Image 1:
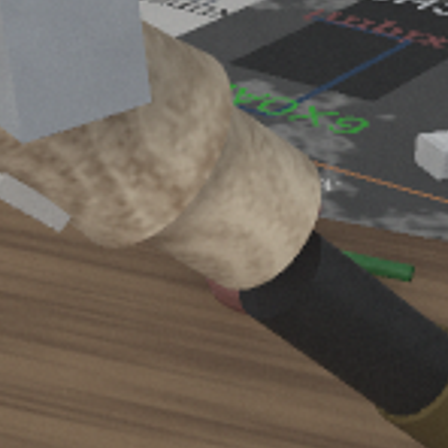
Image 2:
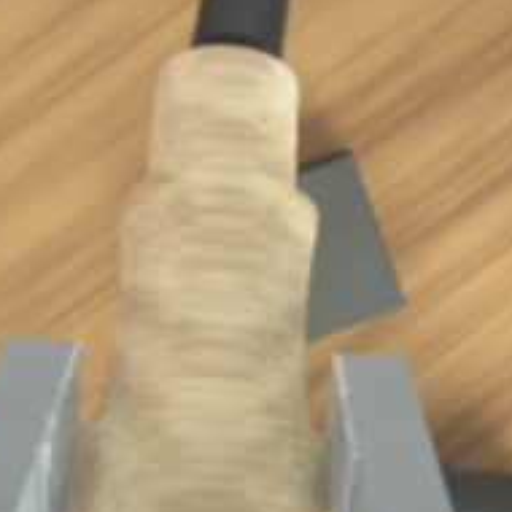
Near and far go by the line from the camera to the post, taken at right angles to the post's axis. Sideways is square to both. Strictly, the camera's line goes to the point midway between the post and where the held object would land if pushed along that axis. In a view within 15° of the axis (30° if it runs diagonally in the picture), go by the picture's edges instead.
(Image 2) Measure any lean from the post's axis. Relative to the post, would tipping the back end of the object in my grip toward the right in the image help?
No

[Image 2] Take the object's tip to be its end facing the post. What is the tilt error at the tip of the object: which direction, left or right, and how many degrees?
Left, 4°

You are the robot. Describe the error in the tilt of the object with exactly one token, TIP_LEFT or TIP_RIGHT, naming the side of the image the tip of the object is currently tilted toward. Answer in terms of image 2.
TIP_LEFT

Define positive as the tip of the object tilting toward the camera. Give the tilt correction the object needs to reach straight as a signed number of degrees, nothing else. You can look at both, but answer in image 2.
-4

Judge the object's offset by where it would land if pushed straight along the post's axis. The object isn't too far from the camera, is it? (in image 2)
No, it isn't.

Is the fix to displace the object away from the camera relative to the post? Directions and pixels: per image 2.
Yes
